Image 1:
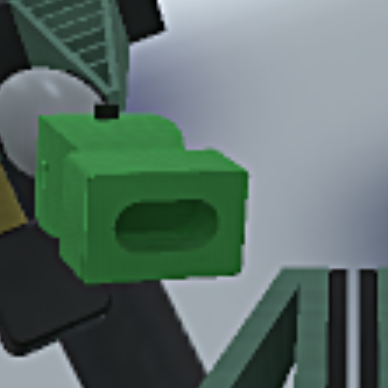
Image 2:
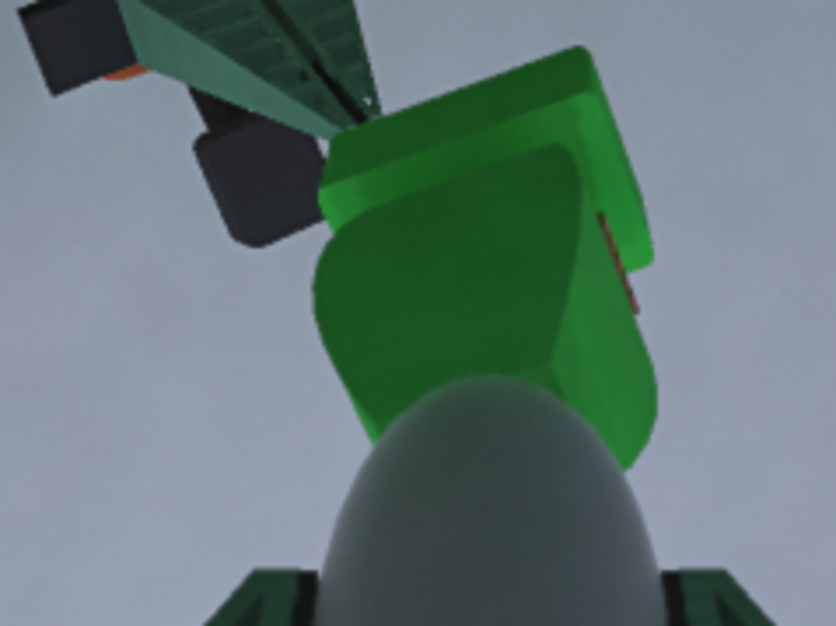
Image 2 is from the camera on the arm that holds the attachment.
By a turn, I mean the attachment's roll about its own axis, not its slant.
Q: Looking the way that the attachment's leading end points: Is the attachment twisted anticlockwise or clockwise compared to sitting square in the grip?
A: anticlockwise

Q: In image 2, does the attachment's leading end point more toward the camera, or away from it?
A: away
